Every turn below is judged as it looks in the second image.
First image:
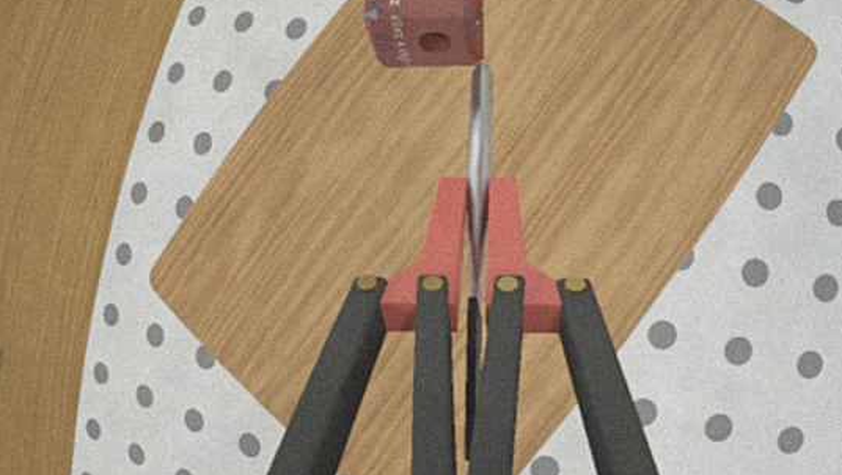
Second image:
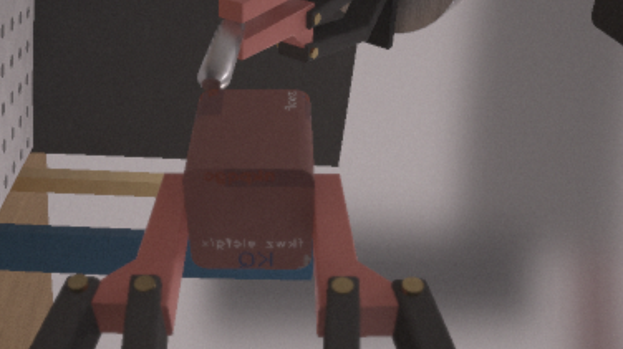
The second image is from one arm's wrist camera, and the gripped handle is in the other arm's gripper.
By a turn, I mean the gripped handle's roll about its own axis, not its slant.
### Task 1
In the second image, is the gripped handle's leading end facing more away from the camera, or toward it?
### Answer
Toward

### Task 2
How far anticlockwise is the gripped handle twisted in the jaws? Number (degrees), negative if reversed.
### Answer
0.0
